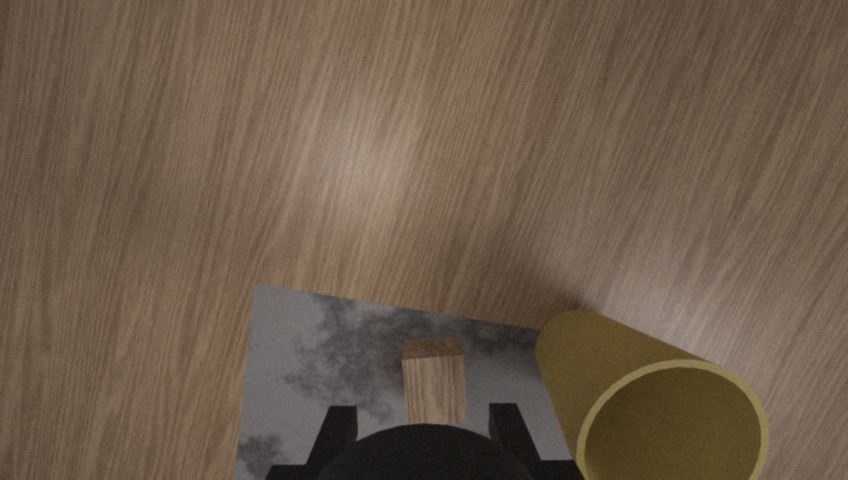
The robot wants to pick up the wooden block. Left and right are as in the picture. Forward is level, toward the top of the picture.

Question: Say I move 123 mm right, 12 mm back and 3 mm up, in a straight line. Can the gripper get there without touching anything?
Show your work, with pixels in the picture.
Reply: Path of the gripper's tip: (423, 415) to (698, 443)
Height above the table: 90 mm to 93 mm
After 27 mm, a finger hits the cup at (578, 442).
Answer: No.

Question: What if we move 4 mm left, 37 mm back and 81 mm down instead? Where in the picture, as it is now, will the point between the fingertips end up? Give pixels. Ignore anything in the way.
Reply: (416, 389)

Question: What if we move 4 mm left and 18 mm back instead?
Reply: (414, 451)

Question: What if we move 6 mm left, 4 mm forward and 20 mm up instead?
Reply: (407, 438)

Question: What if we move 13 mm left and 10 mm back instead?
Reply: (393, 435)
